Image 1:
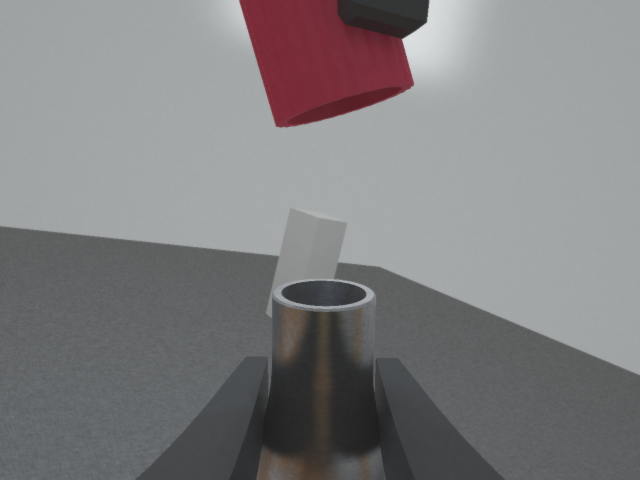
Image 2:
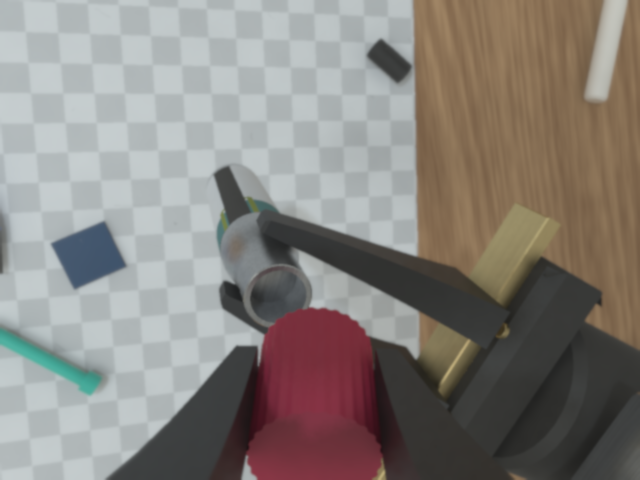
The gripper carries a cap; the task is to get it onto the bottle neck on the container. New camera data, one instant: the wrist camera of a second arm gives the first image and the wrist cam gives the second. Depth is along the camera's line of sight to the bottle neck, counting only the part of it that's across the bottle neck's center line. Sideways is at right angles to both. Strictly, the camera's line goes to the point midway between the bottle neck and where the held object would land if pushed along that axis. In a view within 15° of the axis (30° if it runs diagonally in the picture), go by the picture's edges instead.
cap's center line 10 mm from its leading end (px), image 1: [327, 46]
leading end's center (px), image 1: [344, 106]
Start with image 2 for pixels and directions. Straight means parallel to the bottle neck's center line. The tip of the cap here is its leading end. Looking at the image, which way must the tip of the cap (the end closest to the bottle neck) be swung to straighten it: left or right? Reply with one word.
left
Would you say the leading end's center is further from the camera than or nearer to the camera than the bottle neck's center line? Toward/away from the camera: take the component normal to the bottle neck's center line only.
nearer
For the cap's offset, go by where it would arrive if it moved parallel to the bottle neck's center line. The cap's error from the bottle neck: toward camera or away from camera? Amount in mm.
Toward camera, 0.7 mm.
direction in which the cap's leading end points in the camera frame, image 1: [0.28, 0.96, 0.09]
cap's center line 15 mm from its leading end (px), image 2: [315, 404]
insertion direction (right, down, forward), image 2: [-0.24, -0.31, 0.92]
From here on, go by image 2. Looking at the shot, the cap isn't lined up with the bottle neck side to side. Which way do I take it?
Left
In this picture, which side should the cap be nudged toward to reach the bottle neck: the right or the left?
It should be nudged toward the left.
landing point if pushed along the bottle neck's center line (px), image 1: [339, 295]
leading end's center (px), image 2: [316, 350]
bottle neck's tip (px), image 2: [278, 297]
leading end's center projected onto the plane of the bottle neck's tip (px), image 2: [288, 290]
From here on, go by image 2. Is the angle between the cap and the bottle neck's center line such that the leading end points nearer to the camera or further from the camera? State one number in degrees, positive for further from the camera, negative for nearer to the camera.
-6
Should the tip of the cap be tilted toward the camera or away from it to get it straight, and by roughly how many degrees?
Away from the camera, 6°
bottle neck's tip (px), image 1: [323, 292]
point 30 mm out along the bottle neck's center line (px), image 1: [327, 119]
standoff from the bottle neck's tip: 32.2 mm
